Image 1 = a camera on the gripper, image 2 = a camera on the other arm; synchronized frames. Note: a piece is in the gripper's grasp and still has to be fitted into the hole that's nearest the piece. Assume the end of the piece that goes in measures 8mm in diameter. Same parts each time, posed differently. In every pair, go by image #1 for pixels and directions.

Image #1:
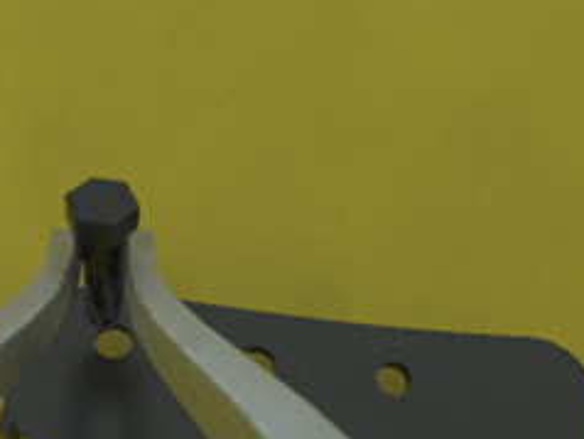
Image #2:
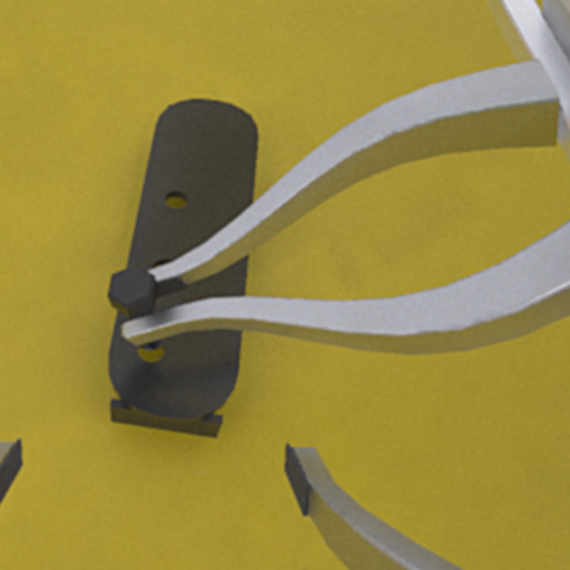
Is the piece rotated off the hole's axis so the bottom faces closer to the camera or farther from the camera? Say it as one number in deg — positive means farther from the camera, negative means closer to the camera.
-11
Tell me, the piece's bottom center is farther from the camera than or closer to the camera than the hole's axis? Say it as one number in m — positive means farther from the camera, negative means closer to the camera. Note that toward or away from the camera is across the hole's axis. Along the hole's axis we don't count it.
0.000
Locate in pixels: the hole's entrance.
(113, 340)

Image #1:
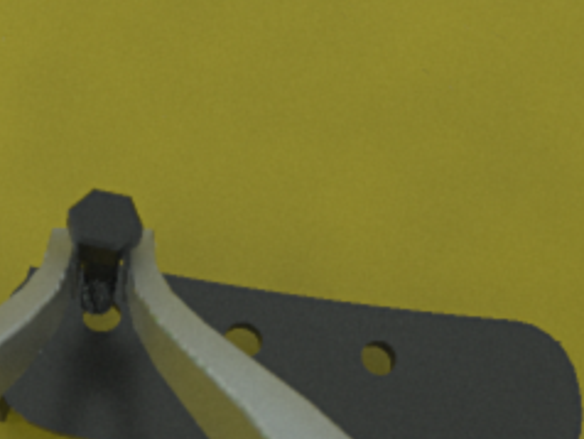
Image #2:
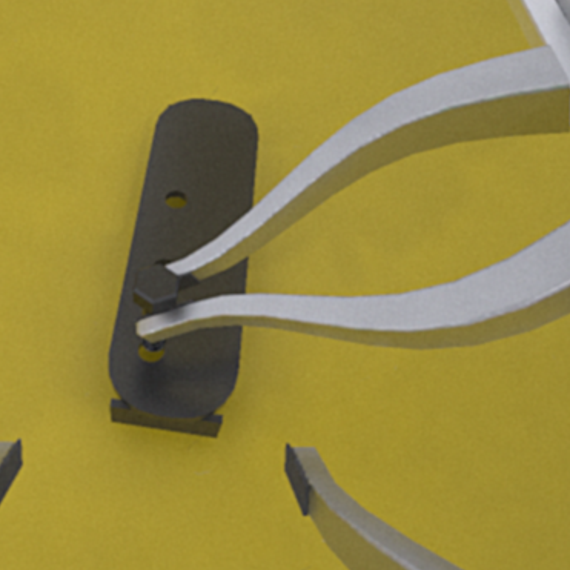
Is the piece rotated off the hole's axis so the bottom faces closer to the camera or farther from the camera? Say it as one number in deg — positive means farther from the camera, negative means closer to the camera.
0
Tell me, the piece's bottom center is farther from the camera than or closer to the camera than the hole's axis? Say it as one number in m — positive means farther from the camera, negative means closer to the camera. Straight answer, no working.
-0.001
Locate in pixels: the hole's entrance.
(101, 313)

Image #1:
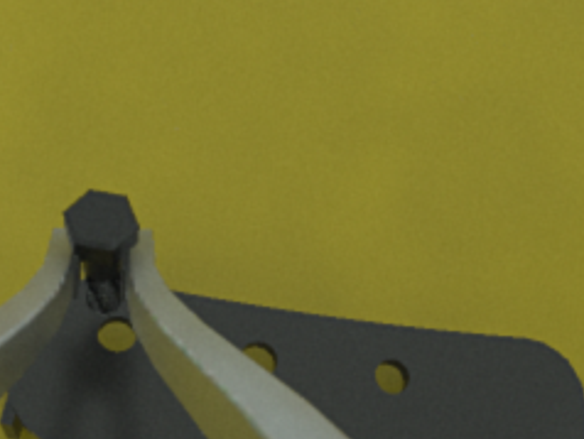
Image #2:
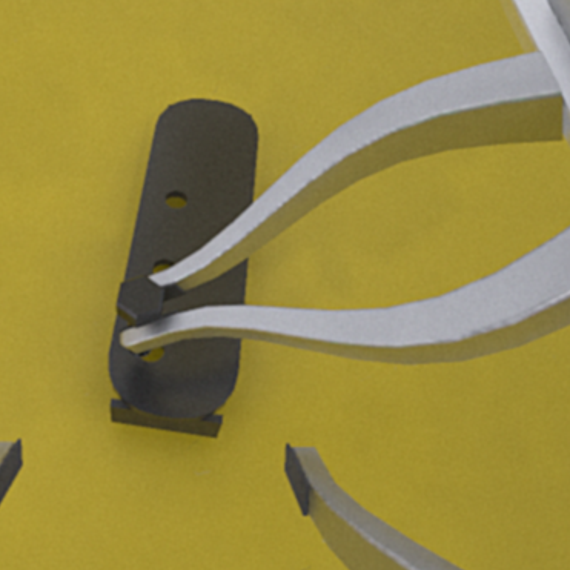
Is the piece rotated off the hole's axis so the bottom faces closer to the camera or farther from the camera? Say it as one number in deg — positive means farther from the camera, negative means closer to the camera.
0
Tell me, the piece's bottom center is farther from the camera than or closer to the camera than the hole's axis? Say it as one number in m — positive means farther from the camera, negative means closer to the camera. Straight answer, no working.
0.004
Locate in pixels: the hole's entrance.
(117, 333)

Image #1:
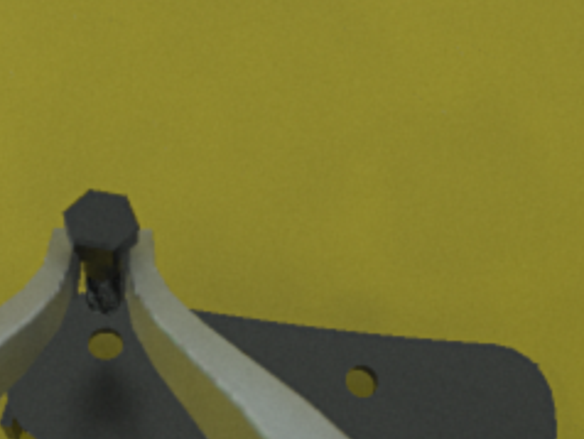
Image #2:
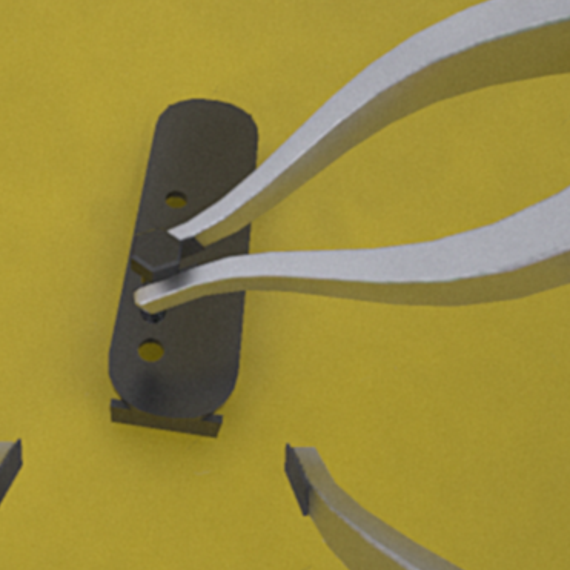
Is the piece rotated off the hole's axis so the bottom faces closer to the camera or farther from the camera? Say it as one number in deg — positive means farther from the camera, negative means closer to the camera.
0
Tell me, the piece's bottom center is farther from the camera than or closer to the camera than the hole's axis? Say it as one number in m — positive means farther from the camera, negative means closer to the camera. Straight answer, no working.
0.000
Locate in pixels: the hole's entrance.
(105, 343)

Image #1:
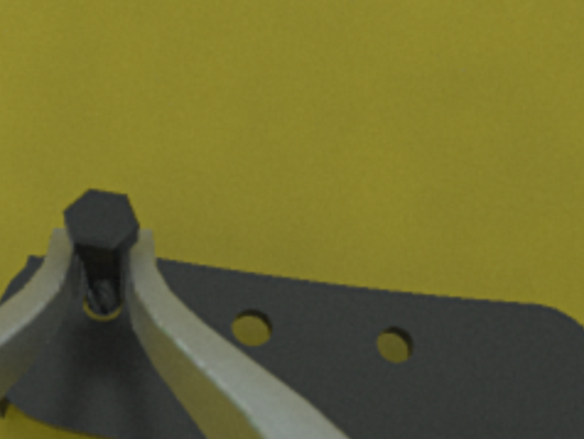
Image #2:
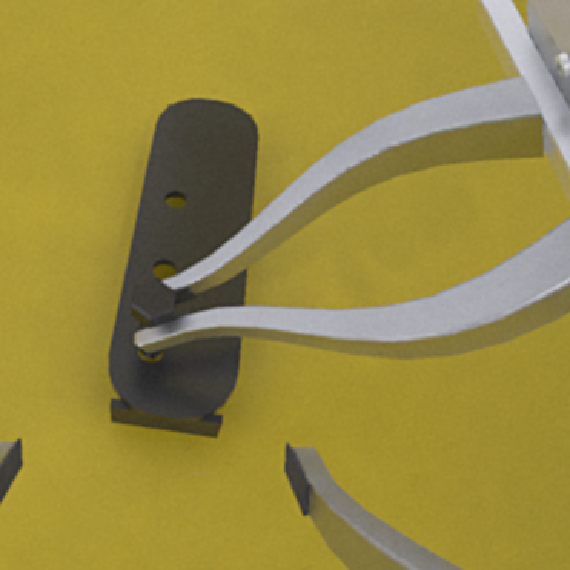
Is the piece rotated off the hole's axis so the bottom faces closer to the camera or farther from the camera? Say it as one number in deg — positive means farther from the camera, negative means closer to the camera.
0
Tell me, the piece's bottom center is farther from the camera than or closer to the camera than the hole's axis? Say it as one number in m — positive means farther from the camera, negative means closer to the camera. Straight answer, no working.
0.000
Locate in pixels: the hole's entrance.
(103, 302)

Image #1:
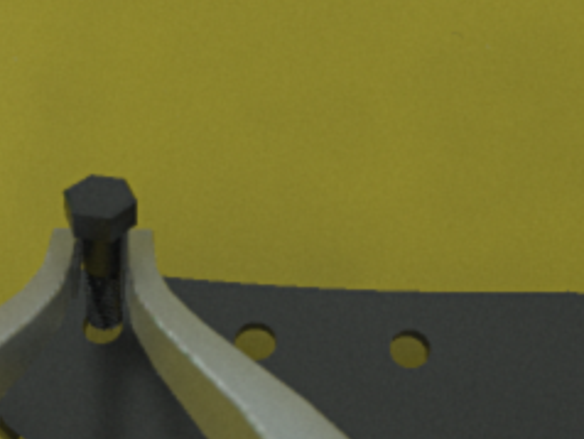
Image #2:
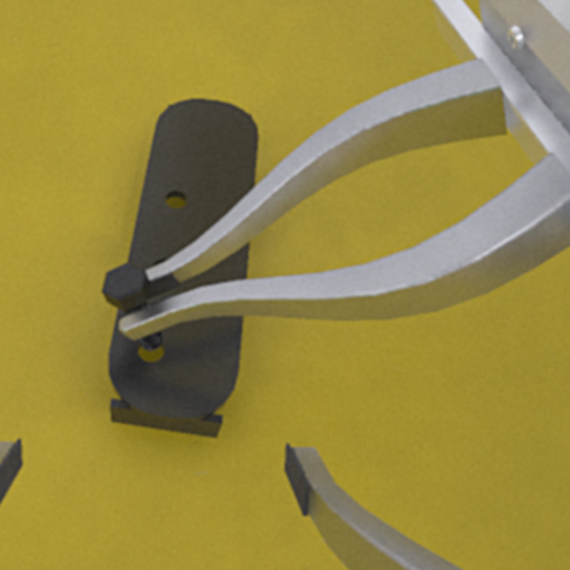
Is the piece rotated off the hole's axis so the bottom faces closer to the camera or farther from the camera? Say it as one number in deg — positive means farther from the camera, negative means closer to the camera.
-13
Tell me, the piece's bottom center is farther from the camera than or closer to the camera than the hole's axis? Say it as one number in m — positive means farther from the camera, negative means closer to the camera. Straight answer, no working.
-0.001
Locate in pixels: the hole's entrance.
(102, 325)
